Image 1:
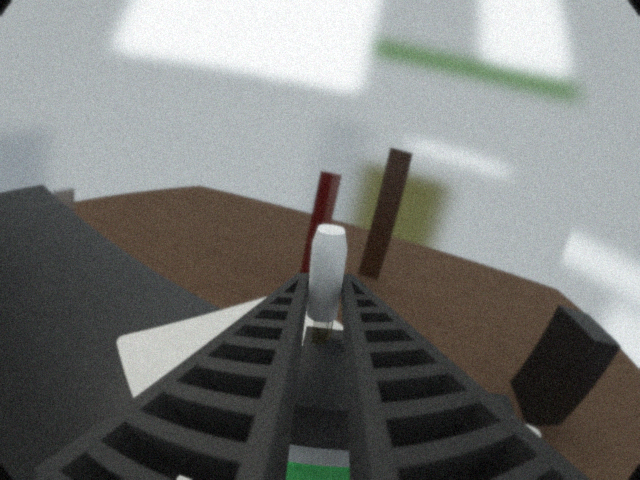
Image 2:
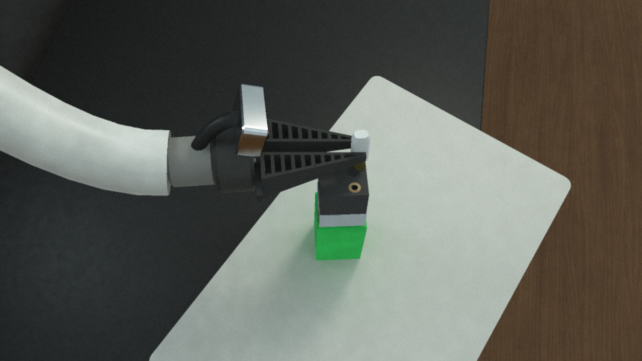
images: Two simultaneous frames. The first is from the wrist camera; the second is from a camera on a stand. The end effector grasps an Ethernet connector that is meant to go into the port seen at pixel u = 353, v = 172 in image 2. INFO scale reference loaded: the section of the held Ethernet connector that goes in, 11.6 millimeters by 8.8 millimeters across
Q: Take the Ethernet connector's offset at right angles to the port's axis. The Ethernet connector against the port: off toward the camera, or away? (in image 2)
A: away
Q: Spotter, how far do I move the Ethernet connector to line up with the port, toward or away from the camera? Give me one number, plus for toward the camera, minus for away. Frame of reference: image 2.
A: +8 mm
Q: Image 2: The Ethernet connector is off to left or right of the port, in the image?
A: Right
